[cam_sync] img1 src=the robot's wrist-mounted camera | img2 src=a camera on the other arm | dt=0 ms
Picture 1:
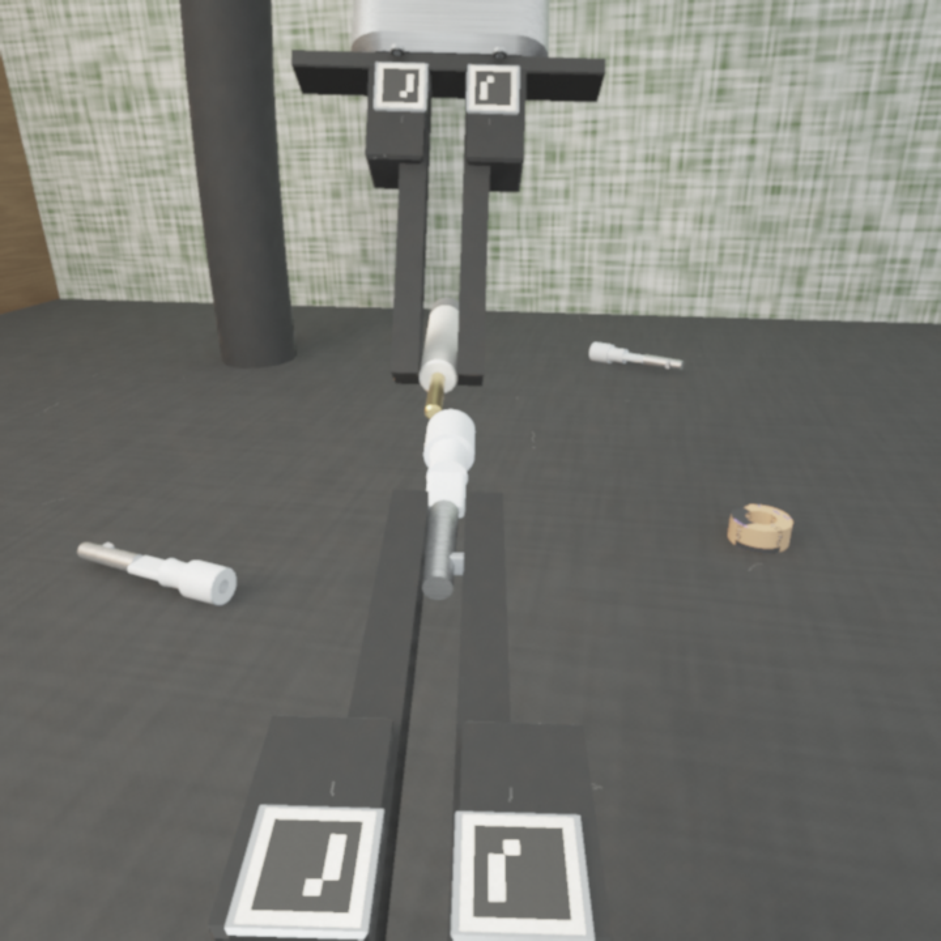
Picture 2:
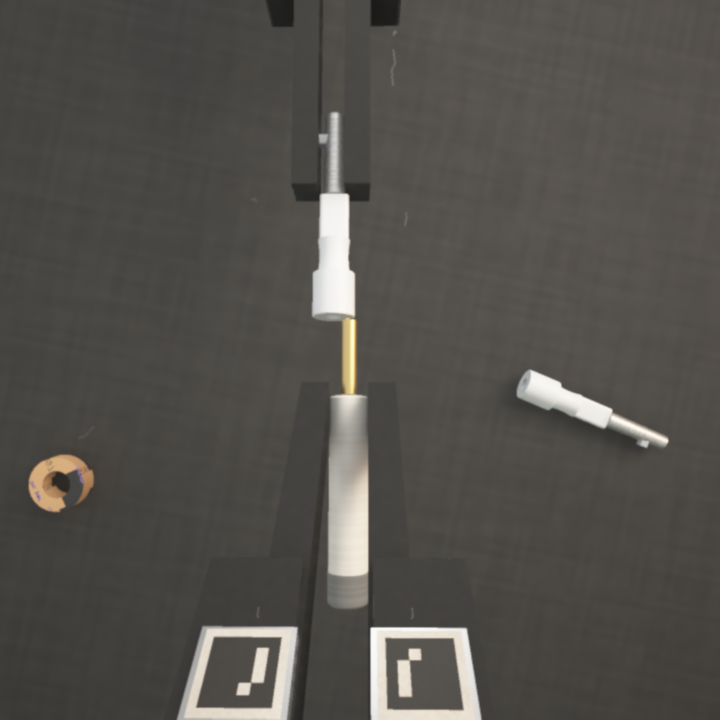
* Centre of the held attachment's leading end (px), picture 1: (451, 430)
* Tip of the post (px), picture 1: (433, 413)
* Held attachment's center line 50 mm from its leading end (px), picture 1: (442, 530)
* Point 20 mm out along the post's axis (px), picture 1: (428, 447)
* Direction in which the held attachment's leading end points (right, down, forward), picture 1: [0.02, -0.52, 0.85]
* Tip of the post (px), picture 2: (349, 319)
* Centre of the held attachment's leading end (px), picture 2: (333, 317)
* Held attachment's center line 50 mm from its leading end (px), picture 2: (334, 174)
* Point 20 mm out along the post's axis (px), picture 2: (349, 259)
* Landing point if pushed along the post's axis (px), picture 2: (333, 321)
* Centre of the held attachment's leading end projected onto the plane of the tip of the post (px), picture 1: (451, 427)
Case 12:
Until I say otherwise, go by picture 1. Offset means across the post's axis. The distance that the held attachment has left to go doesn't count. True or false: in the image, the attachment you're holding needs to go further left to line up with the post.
True
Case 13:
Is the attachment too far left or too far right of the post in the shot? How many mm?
Right, 6 mm
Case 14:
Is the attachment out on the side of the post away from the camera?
Yes
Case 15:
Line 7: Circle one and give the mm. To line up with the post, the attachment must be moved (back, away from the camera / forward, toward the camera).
Forward, toward the camera, 4 mm
